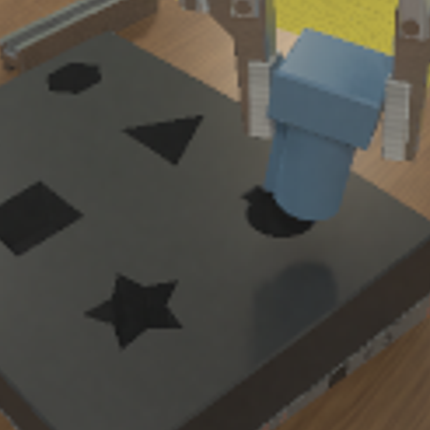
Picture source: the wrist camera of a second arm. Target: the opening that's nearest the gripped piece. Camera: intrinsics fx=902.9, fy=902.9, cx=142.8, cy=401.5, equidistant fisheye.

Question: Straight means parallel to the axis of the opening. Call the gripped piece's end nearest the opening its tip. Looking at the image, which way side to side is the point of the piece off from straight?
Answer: Left

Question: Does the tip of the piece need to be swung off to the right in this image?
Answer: Yes.

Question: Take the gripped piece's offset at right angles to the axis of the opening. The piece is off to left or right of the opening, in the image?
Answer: Right

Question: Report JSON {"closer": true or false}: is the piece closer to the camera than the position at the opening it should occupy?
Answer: {"closer": true}

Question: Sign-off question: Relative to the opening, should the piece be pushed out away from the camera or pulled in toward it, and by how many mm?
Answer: Out away from the camera, 7.0 mm

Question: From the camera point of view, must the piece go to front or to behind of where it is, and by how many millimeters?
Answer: To behind, 7.0 mm

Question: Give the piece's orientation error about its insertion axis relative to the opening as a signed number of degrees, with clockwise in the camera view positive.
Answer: -27°
